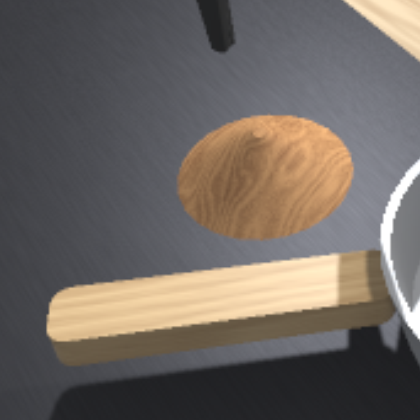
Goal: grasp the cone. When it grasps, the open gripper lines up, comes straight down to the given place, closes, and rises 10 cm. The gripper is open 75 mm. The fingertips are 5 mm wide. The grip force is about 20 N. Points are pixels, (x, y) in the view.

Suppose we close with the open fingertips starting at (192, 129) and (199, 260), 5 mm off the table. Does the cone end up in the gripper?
No.
